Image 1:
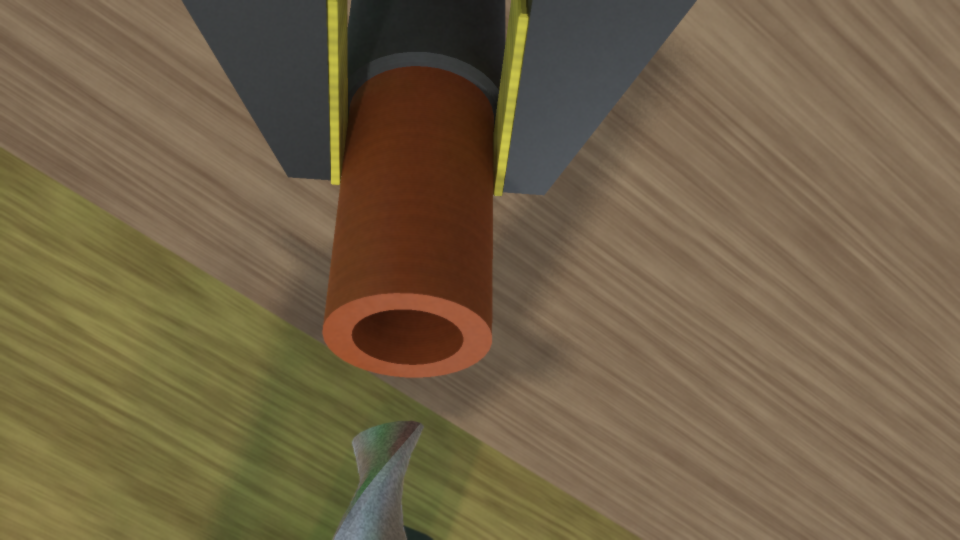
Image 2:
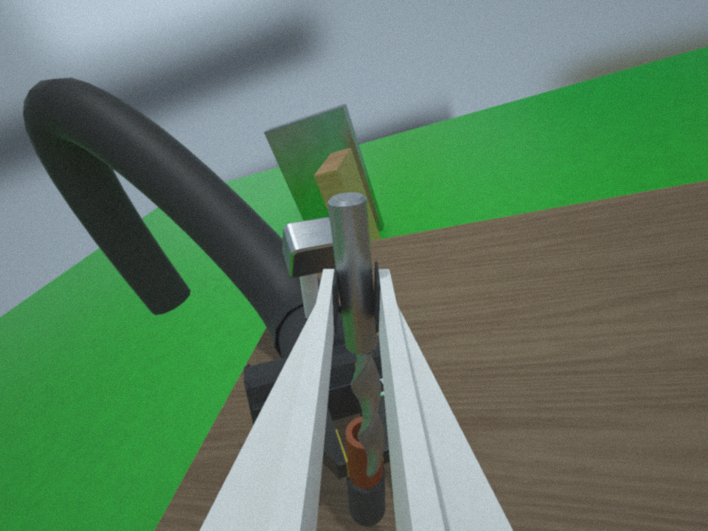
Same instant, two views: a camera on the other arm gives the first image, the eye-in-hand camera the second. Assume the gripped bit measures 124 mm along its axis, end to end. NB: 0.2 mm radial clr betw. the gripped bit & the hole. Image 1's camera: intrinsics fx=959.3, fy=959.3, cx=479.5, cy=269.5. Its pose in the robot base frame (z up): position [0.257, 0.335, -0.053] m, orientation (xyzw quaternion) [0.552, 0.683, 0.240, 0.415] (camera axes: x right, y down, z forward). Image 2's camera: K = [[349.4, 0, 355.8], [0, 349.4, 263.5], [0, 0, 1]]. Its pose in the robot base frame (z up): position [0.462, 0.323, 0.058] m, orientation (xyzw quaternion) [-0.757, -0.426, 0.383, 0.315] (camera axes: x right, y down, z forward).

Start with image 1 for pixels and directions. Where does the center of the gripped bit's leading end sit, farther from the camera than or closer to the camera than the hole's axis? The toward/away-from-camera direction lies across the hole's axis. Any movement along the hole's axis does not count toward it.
farther

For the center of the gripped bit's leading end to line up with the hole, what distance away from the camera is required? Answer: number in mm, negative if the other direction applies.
-19.7

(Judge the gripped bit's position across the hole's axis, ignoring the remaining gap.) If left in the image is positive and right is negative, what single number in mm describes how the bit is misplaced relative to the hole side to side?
+1.6 mm

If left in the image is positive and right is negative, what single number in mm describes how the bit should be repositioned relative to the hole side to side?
-1.6 mm

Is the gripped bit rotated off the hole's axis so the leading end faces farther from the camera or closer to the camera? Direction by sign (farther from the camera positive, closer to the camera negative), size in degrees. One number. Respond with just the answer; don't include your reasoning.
0.9
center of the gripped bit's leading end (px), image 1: (387, 434)
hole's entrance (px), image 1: (407, 338)
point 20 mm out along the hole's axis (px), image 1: (396, 518)
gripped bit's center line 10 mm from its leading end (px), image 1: (378, 512)
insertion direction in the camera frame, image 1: [0.01, -0.83, 0.56]
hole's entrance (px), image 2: (363, 431)
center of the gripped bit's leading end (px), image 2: (373, 465)
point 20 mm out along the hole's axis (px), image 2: (362, 403)
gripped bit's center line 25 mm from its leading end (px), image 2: (370, 427)
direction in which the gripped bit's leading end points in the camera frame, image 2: [0.09, 0.89, 0.44]
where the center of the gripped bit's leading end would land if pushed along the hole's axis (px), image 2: (373, 469)
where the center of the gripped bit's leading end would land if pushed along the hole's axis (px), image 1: (388, 415)

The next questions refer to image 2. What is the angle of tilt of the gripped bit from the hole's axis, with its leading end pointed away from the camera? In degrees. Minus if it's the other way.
-0.2

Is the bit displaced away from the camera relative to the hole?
No

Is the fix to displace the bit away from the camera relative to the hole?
Yes
